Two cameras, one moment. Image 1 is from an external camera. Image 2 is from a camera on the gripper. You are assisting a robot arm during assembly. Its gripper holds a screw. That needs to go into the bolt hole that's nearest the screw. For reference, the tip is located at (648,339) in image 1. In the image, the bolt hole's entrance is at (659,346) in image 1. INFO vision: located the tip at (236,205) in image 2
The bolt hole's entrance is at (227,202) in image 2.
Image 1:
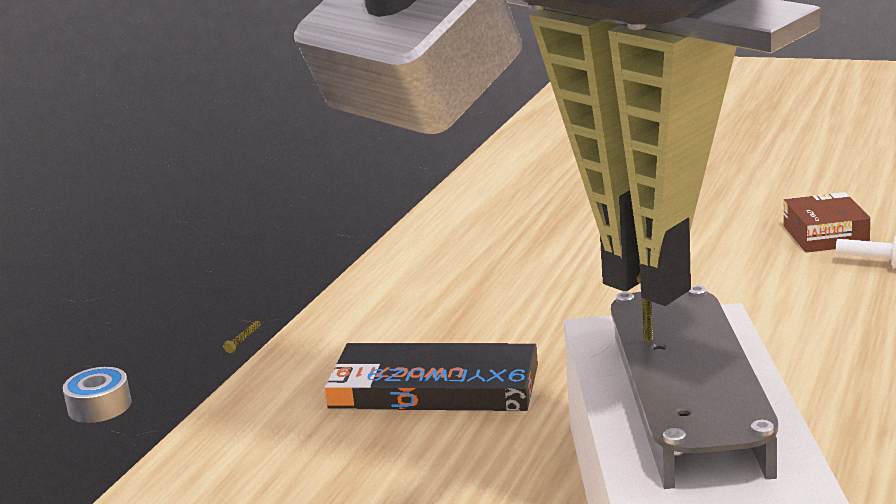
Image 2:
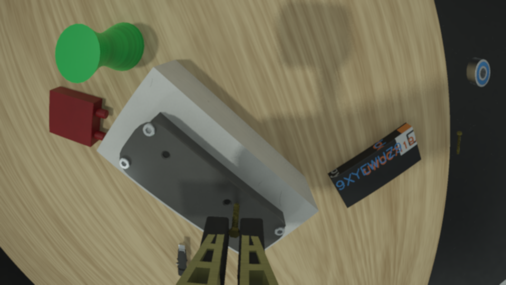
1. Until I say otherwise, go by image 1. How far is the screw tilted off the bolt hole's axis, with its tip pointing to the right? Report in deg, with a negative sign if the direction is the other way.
0.4
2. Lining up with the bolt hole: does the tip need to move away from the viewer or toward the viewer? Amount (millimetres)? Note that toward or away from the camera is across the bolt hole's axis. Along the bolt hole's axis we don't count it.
Toward, 3.7 mm
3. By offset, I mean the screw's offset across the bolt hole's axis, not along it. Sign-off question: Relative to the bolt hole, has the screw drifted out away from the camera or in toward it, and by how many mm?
Out away from the camera, 3.7 mm
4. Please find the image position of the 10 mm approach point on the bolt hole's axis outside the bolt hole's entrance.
(658,317)
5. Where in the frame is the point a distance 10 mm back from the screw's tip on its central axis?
(647,311)
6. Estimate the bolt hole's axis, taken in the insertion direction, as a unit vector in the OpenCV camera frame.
[0.09, 0.91, 0.40]
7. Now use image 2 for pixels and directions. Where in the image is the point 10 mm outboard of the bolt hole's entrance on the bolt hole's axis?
(226,215)
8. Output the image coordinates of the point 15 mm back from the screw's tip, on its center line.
(235,223)
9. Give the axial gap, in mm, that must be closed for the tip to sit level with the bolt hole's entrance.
0.7 mm
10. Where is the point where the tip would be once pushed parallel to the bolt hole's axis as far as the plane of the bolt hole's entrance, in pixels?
(236,204)
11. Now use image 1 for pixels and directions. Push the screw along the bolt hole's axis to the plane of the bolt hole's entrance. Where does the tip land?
(648,341)
